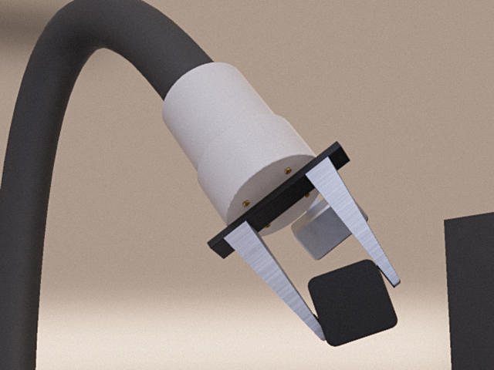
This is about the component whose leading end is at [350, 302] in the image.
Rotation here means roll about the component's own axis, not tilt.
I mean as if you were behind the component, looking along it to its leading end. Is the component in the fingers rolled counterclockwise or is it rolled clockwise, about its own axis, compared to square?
Counterclockwise
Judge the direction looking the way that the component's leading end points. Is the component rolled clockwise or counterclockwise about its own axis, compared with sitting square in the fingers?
Counterclockwise
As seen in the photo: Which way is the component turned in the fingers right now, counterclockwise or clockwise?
Clockwise
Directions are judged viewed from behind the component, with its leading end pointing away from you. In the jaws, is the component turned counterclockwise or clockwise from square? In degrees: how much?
Counterclockwise, 18°
